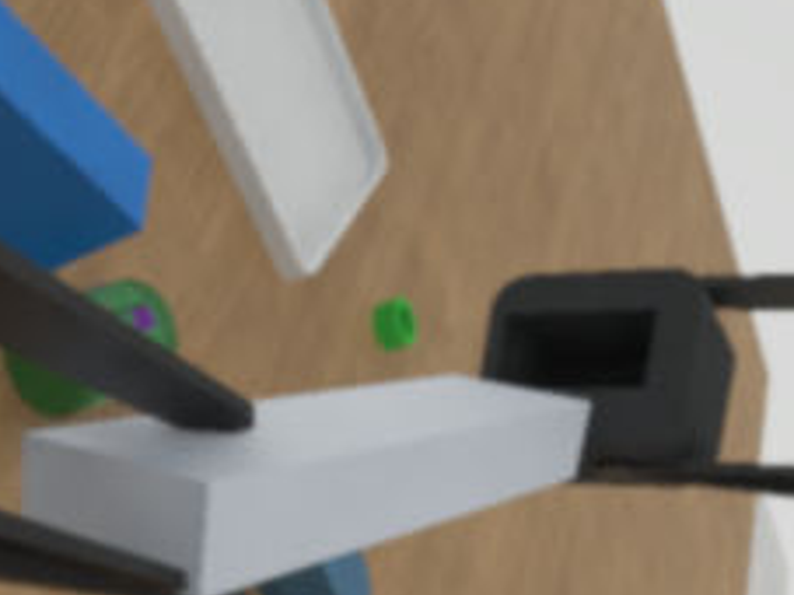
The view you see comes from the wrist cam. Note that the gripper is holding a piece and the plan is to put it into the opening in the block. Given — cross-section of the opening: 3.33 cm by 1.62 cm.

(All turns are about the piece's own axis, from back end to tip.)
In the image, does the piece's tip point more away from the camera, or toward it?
away

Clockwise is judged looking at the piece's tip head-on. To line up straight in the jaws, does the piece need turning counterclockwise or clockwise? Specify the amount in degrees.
19° clockwise
